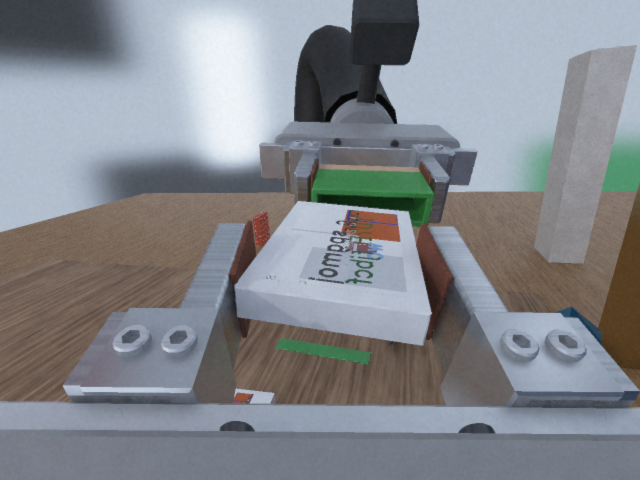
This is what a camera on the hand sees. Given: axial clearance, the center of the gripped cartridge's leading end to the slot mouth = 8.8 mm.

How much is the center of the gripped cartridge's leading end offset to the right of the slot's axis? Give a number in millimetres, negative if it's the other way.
-8.3
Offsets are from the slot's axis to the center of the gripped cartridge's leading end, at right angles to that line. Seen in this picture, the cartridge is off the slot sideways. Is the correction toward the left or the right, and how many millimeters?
Toward the right, 8.3 mm
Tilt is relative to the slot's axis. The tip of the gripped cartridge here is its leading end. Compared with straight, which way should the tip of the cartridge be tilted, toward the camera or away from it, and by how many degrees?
Toward the camera, 6.0°
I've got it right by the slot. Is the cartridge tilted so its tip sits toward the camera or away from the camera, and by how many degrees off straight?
Tip away from the camera, 6.0°
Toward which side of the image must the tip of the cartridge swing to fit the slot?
Left
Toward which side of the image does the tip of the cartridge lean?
Right
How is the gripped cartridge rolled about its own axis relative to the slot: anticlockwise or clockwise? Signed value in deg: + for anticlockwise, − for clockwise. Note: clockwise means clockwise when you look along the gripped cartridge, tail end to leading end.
-1.2
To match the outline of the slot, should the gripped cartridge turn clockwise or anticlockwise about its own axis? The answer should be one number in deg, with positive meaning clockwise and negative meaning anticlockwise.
-1.2
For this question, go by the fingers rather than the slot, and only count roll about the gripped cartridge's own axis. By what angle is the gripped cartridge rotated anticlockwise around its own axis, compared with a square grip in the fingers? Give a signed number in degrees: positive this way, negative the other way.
-1.3
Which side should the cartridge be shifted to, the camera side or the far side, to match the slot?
The far side, 1.3 mm.
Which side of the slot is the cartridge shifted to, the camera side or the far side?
The camera side, 1.3 mm.
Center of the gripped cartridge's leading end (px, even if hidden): [351, 216]
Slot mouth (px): [370, 208]
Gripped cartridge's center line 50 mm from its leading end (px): [335, 282]
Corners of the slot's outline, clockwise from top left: [318, 195], [427, 199], [422, 221], [317, 217]
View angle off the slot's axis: 25.0°
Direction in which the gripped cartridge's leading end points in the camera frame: [0.18, -0.42, 0.89]
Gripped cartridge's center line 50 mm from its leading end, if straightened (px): [351, 297]
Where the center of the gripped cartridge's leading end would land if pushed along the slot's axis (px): [351, 207]
